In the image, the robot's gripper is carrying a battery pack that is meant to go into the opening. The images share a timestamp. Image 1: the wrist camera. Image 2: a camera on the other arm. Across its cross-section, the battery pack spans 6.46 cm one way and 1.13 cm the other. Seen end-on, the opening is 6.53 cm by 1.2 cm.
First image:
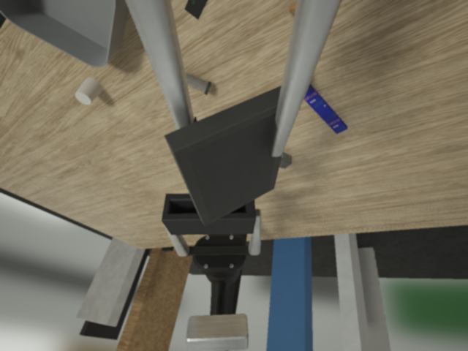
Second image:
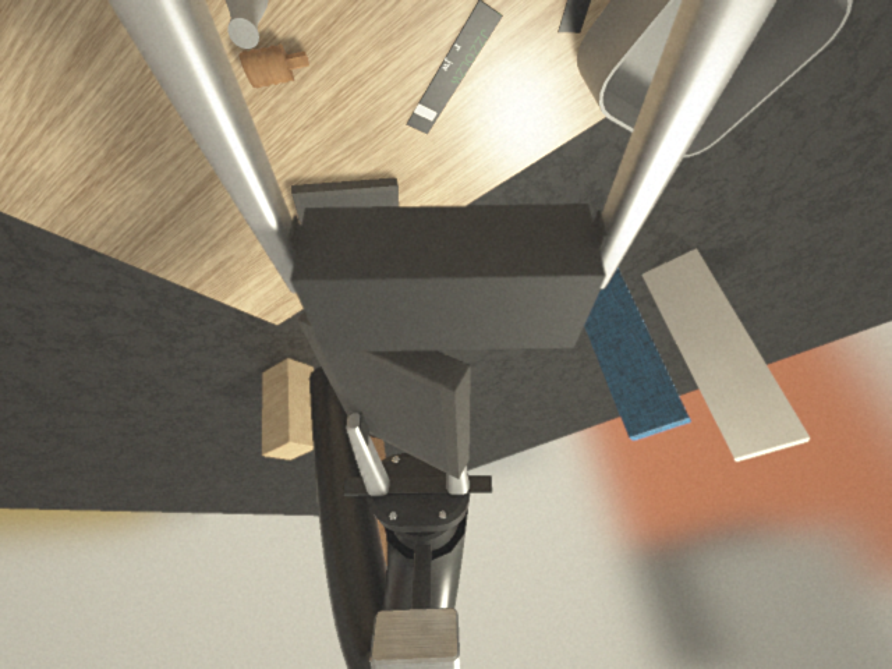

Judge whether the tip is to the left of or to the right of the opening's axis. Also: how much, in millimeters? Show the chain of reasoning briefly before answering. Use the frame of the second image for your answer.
Tip at (379, 340), opening at (451, 318)
Gap along the axis ≈ 10.6 mm
Pushed straight in, it lands at (375, 323)
Its miss has a component of 76.3 px to the left
Scale that way ≈ 3.04 px/mm
Offset = 76.3 / 3.04 = 25.1 mm
Answer: 25.1 mm left
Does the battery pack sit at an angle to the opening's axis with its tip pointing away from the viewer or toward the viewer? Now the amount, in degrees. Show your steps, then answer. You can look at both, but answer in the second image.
Tip at (379, 340)
50 mm back along its center line: (397, 403)
If it were straight, that would be at (394, 399)
The difference has a component of 4.2 px toward the viewer
At about 2.09 px/mm, that's 4.2 / 2.09 = 2.0 mm
Its back end leans asin(2.0 / 50) = 2° that way, so its tip points away from the viewer
Answer: 2 degrees away
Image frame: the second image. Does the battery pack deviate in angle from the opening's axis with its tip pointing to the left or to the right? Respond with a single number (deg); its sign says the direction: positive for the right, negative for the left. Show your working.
Tip at (379, 340)
50 mm back along its center line: (397, 403)
If it were straight, that would be at (394, 399)
The difference has a component of 2.7 px to the right
At about 2.29 px/mm, that's 2.7 / 2.29 = 1.2 mm
Its back end leans asin(1.2 / 50) = 1° that way, so its tip points to the left
Answer: -1
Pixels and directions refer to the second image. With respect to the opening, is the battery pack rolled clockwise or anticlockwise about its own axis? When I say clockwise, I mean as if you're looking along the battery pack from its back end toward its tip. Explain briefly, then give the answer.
Across its tip, its midline runs from (371, 351) to (387, 329)
Matched to the opening, that would run from (378, 353) to (380, 328)
So it's rolled about 29° anticlockwise
Answer: anticlockwise
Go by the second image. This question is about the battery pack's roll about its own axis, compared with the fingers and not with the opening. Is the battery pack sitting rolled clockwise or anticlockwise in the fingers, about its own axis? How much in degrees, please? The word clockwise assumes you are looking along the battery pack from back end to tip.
29 degrees anticlockwise
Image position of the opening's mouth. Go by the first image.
(208, 205)
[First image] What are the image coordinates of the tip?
(237, 201)
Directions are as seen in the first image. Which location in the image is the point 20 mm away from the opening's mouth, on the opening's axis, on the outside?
(205, 194)
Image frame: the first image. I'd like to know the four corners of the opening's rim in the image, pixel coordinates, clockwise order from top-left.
(170, 200), (245, 199), (246, 211), (168, 212)
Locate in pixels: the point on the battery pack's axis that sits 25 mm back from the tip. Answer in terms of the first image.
(236, 187)
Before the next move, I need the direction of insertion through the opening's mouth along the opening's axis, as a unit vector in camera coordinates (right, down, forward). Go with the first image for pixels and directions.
[0.00, 0.54, 0.84]
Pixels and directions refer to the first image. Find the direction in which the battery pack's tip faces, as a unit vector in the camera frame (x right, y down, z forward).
[0.03, 0.51, 0.86]
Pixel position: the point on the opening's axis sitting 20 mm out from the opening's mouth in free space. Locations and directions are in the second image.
(451, 348)
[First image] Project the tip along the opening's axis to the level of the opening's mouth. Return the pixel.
(237, 207)
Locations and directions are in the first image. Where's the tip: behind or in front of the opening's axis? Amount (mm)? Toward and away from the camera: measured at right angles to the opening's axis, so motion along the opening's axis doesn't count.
4.6 mm in front
